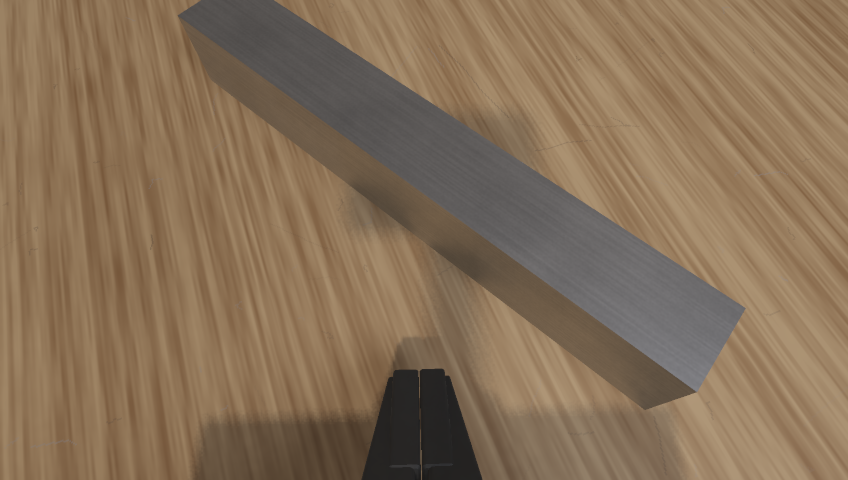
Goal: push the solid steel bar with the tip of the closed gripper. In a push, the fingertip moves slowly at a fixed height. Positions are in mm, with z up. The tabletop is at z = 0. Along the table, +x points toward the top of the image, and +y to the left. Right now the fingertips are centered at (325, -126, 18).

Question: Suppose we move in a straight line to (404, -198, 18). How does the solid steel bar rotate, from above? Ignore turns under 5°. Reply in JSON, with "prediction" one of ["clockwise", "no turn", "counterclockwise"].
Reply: {"prediction": "counterclockwise"}
